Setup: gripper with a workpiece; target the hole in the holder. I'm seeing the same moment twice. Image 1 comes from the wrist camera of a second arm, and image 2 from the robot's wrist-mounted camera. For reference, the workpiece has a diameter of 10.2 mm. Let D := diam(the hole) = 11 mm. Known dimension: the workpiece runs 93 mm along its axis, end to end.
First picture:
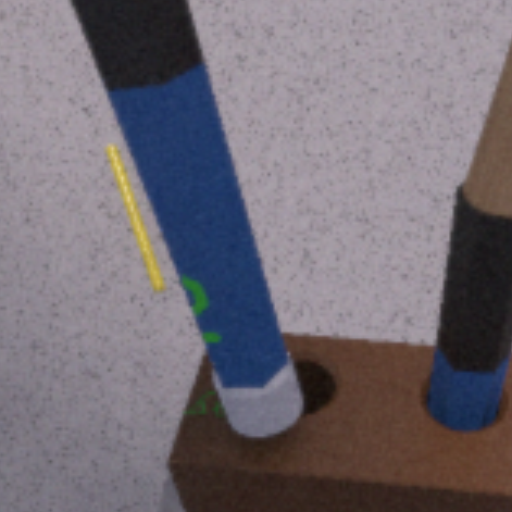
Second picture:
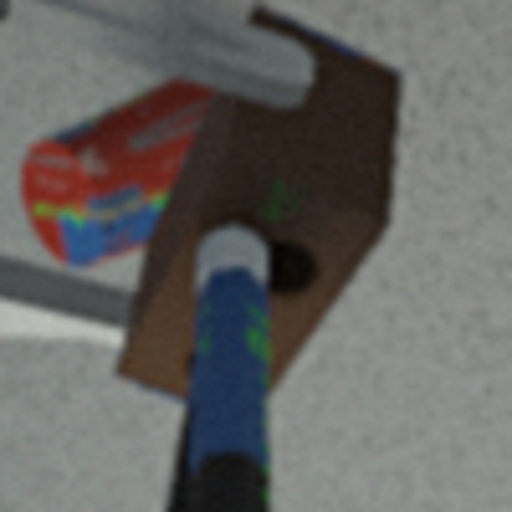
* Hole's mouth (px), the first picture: x=298, y=382
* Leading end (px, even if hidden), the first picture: x=267, y=413
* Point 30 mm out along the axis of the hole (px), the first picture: x=282, y=209
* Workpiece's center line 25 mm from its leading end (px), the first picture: x=215, y=259
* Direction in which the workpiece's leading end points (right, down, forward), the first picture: [0.13, 0.68, 0.72]
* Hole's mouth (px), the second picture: x=280, y=273
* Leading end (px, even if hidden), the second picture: x=232, y=254
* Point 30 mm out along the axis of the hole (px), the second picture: x=258, y=422
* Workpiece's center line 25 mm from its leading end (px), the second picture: x=230, y=366
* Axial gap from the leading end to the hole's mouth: 0.34 cm
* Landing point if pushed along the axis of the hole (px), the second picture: x=235, y=238
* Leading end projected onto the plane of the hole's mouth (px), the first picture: x=269, y=428

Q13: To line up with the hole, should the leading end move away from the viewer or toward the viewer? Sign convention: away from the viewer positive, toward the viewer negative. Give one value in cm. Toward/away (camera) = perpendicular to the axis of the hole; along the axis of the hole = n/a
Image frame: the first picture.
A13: 0.78

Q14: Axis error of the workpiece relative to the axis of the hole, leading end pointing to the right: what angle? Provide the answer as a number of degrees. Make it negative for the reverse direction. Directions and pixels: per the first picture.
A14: 7

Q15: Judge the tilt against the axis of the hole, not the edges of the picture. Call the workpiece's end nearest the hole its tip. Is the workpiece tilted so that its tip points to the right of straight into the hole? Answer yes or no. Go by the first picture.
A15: yes

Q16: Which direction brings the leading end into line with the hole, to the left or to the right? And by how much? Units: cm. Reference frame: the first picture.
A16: 0.48 cm right

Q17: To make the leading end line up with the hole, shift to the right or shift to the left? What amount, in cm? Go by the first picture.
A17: 0.48 cm right

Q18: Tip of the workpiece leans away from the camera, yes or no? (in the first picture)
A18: No

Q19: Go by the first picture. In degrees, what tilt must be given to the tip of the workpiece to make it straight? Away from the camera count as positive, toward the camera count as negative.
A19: +6°

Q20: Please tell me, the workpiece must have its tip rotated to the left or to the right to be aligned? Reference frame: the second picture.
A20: To the right.
